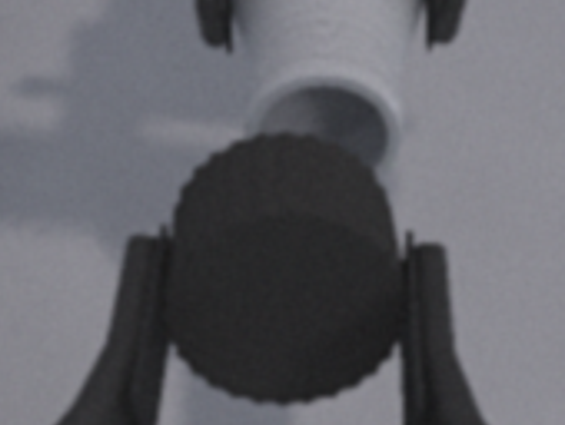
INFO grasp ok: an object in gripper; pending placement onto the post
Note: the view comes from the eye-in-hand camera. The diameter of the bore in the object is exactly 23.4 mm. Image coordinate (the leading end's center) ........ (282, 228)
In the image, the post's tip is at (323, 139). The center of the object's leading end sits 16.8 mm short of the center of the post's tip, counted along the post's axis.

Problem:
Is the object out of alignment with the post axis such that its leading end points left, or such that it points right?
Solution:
Left

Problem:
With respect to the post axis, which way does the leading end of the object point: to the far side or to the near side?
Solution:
Far side

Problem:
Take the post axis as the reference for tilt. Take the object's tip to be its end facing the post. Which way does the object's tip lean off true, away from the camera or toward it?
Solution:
Away

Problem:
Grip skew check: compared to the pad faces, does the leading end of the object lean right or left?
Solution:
Left

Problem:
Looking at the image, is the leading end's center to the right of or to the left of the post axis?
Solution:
Left

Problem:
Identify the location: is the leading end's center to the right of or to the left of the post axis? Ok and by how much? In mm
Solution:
Left, 5 mm

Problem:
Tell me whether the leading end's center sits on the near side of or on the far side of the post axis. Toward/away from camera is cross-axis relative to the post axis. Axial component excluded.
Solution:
Far side

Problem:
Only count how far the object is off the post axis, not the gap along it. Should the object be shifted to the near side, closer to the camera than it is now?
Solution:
Yes
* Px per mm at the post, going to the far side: 5.5
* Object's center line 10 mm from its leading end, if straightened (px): (279, 283)
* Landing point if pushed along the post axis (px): (287, 147)
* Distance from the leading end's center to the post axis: 5 mm
